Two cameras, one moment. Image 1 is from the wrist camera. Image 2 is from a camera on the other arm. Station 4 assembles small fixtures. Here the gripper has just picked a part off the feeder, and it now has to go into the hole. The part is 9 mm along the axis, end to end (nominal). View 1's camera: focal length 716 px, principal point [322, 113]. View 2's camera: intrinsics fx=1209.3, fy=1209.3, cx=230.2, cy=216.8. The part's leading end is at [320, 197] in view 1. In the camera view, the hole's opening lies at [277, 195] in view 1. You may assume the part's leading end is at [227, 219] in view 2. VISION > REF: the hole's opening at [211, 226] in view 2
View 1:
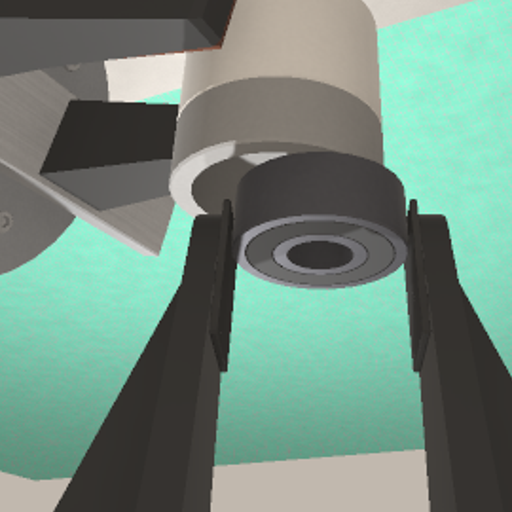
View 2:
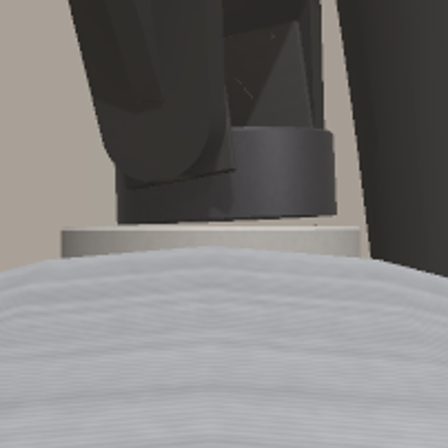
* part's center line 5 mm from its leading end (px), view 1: [320, 227]
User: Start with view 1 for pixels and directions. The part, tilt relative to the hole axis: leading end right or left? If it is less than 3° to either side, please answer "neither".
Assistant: neither
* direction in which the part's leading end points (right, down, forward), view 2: [0.04, 1.00, -0.02]
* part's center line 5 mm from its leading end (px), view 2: [225, 175]
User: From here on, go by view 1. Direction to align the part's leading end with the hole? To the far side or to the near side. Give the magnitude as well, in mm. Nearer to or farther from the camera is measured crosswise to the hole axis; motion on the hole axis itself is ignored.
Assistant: 1.2 mm to the far side
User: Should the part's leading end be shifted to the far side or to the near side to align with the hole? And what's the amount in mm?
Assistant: 1.2 mm to the far side
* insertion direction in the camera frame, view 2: [0.00, 1.00, -0.01]
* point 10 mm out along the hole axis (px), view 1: [275, 259]
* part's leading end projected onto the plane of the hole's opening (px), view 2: [227, 225]
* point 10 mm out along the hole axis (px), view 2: [211, 133]
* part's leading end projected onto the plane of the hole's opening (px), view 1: [320, 193]
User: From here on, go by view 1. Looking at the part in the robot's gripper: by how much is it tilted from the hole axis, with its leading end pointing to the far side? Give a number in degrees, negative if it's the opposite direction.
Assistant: 2
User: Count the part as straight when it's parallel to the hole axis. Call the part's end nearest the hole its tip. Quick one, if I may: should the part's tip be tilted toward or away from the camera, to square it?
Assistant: Toward
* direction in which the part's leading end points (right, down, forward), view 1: [0.00, -0.81, 0.59]
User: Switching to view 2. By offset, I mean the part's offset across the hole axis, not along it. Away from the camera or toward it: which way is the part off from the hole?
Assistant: away
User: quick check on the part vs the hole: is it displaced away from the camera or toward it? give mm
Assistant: away from the camera, 6.2 mm
